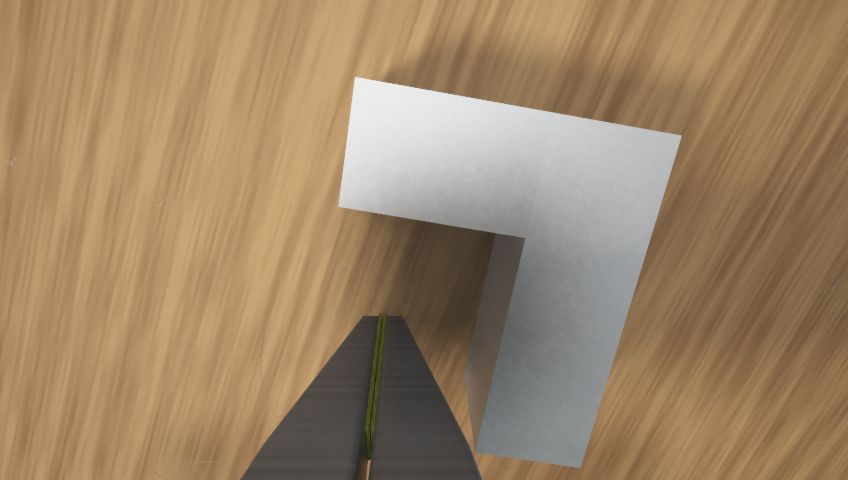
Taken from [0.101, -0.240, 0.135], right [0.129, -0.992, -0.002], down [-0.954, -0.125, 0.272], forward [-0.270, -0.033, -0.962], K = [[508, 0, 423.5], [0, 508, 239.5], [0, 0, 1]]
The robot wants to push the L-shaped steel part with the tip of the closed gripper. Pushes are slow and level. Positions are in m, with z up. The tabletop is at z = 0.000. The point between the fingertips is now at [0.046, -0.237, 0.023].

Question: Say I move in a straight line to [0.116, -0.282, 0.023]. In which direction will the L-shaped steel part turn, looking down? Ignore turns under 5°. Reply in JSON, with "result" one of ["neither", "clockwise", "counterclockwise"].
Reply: {"result": "clockwise"}
